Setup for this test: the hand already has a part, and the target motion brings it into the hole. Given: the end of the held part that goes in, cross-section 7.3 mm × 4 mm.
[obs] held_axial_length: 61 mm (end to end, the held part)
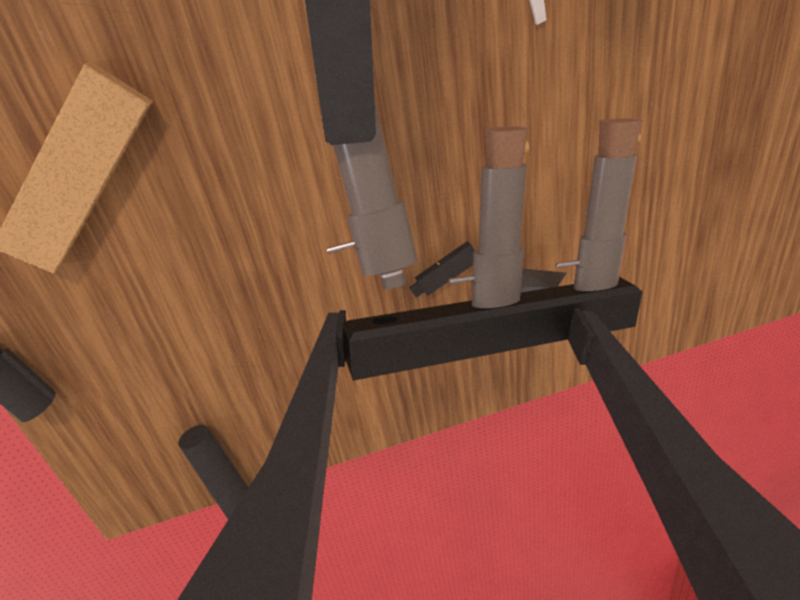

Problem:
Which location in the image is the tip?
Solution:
(394, 285)
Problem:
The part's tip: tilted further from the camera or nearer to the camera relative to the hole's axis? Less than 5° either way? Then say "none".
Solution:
none
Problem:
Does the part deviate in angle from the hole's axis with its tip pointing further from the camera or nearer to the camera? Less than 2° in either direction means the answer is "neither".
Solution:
Nearer
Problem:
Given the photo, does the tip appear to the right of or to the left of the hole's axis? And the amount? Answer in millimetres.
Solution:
Right, 4 mm
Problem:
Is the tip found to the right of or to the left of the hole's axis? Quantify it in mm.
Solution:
Right, 4 mm
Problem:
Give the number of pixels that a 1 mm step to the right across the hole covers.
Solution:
3.2
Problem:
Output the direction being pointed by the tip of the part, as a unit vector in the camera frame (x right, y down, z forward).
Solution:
[0.23, 0.90, 0.37]
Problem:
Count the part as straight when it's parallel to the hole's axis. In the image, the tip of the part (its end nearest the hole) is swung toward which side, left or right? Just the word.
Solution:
right
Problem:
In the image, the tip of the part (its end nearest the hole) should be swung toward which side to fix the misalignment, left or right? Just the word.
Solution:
left
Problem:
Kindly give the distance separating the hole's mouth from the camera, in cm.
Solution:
15.6 cm
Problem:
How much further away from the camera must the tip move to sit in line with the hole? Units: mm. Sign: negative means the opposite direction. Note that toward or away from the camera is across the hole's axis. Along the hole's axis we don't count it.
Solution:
-1
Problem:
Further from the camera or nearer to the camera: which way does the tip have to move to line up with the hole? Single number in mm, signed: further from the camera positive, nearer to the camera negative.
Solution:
-1
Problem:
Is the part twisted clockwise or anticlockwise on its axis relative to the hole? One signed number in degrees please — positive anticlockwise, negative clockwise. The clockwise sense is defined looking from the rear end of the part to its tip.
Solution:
-7
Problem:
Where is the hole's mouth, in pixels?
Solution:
(384, 320)
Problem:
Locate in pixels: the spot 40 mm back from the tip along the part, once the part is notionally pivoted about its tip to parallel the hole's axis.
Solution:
(389, 151)
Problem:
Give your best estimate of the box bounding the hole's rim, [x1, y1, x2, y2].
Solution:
[372, 316, 397, 324]
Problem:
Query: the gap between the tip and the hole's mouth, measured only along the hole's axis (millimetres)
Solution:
11 mm
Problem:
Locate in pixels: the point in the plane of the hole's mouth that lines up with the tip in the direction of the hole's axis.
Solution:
(396, 318)
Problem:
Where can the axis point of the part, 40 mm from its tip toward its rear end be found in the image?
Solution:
(361, 153)
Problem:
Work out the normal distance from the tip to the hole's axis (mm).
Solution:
4 mm
